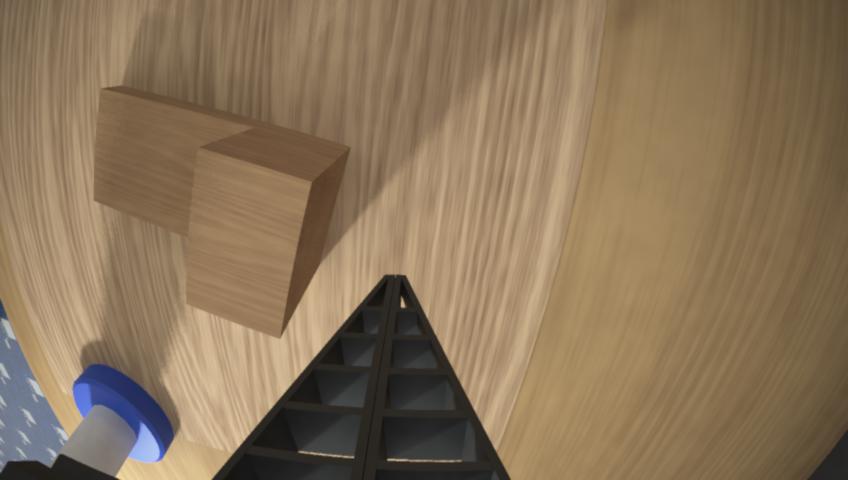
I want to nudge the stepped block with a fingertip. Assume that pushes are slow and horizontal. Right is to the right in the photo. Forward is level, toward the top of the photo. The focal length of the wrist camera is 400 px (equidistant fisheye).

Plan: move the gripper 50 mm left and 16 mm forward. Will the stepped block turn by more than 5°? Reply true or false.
false
